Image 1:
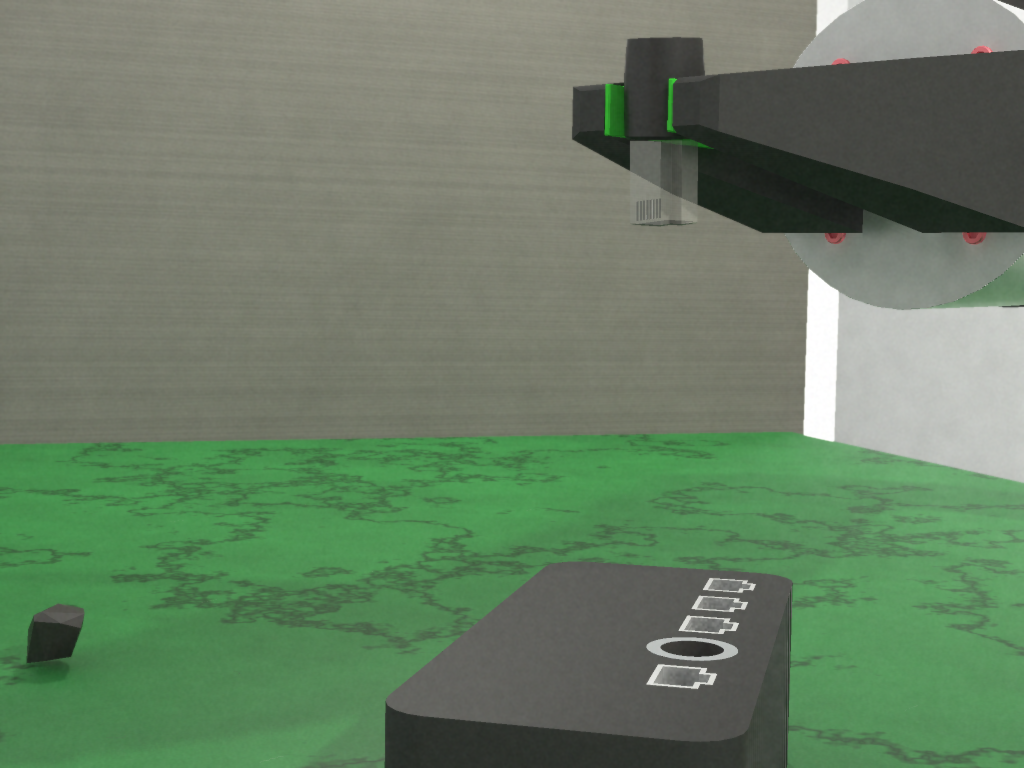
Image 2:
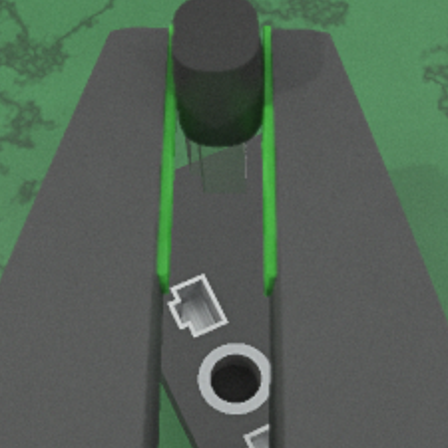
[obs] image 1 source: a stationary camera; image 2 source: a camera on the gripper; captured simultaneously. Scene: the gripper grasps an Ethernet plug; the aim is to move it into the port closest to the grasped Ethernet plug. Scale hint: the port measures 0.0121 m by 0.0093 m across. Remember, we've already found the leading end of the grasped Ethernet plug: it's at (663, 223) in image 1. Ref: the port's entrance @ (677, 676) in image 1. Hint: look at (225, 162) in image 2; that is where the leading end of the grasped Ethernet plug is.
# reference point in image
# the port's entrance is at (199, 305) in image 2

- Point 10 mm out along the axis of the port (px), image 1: (678, 622)
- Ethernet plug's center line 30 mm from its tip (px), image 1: (664, 51)
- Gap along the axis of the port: 82 mm
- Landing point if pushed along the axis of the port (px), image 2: (217, 301)
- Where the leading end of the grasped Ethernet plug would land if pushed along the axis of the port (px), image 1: (653, 672)

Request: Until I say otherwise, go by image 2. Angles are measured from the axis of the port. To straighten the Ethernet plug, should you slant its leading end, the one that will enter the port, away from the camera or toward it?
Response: away

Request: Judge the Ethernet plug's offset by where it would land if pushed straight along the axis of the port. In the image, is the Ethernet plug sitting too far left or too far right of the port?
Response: Right

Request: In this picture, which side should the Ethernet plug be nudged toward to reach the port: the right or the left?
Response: It should be nudged toward the left.

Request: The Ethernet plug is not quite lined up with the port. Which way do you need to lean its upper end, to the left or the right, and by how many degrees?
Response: To the right, 4°

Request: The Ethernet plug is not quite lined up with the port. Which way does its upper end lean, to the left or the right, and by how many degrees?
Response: To the left, 4°

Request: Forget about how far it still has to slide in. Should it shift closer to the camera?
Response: Yes

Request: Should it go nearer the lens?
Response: Yes

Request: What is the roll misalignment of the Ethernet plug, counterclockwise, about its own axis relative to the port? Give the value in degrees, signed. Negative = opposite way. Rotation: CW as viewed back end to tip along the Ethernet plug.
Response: -26

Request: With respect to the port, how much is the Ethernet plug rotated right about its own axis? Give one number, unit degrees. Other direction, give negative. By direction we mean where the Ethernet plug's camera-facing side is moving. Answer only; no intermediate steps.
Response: -26

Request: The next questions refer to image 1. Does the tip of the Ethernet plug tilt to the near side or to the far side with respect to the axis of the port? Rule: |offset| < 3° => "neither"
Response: Far side

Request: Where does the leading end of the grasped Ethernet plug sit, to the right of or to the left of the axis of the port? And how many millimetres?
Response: Left, 4 mm

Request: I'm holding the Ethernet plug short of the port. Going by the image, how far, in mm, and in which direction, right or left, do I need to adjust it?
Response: 4 mm, right
